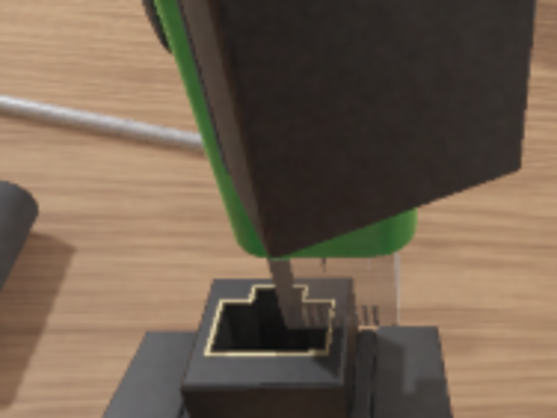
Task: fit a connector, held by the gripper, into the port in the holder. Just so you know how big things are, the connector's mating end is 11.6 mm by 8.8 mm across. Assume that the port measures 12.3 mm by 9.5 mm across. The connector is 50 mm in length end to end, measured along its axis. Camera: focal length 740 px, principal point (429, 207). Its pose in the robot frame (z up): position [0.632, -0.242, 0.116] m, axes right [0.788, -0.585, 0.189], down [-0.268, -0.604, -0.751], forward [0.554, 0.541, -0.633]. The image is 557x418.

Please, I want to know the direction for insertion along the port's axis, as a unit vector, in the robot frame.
[0.15, -0.13, -0.98]
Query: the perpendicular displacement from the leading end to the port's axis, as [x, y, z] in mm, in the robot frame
[-6.6, 4.6, -1.6]
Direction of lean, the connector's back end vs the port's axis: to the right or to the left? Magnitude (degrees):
left, 2°
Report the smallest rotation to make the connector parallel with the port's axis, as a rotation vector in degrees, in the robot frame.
[-8, 6, -2]
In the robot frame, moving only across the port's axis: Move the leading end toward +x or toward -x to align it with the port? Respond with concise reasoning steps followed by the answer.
Move to the right ≈ -8.0 mm, along [0.91, -0.37, 0.19]
Move further from the camera ≈ 1.7 mm, along [0.39, 0.92, -0.06]
x: -8.0 × 0.91 + 1.7 × 0.39 = -6.6 mm
=> -x
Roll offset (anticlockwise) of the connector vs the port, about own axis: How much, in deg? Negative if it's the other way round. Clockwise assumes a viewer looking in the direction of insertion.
0
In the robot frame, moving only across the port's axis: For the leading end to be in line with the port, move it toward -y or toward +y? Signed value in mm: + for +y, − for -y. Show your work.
Move to the right ≈ -8.0 mm, along [0.91, -0.37, 0.19]
Move further from the camera ≈ 1.7 mm, along [0.39, 0.92, -0.06]
y: -8.0 × -0.37 + 1.7 × 0.92 = 4.5 mm
=> +4.5
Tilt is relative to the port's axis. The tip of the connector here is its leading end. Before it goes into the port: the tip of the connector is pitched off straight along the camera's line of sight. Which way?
Away from the lens
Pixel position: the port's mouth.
(272, 326)
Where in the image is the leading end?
(345, 301)
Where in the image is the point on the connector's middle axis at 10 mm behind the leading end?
(334, 242)
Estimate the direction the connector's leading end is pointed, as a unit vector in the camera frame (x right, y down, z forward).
[0.01, 0.66, 0.75]
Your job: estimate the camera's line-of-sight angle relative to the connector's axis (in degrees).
35°
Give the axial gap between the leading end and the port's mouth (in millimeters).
3.6 mm
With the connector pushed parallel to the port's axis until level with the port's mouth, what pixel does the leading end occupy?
(347, 324)
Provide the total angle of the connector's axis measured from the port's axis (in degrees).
10°
